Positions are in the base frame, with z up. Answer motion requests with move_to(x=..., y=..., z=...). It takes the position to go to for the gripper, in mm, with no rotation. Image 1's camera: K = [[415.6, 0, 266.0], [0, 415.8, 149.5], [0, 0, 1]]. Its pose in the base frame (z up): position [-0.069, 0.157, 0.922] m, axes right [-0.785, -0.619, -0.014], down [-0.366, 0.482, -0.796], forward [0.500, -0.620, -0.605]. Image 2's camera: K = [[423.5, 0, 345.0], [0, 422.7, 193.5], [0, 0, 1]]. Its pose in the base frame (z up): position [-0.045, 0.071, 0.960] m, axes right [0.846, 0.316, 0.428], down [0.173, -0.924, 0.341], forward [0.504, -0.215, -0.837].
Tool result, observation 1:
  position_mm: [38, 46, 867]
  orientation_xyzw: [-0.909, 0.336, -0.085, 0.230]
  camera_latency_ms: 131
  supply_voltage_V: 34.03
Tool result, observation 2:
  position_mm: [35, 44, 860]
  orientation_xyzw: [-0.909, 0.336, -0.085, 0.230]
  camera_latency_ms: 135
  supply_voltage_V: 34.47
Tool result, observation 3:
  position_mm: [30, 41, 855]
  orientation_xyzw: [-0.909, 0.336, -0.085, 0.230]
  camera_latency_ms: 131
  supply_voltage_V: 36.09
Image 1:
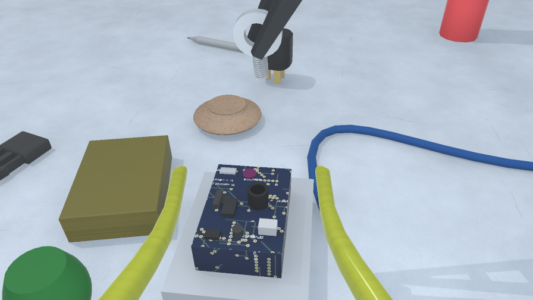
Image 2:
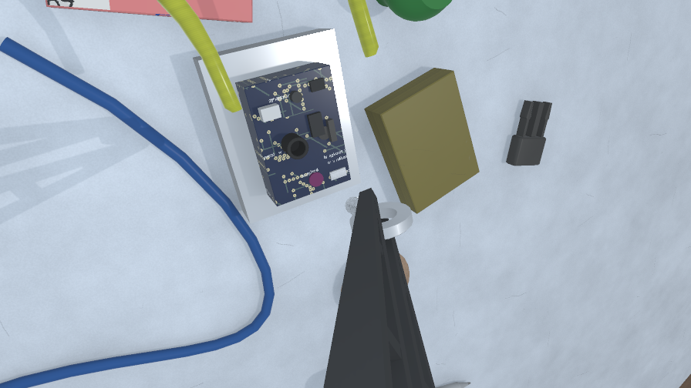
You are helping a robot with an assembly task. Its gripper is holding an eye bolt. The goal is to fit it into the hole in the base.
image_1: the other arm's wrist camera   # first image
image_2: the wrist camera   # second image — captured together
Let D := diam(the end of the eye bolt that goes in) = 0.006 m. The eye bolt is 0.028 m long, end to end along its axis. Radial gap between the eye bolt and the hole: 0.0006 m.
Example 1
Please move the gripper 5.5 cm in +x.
move_to(x=85, y=41, z=855)
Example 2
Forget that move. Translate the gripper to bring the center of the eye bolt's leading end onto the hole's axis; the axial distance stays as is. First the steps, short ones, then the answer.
Now at [30, 41, 855]
Move by [1, 4, 0]
x: 30 + 1 = 31
y: 41 + 4 = 45
z: 855 + 0 = 855
Answer: move_to(x=31, y=45, z=855)
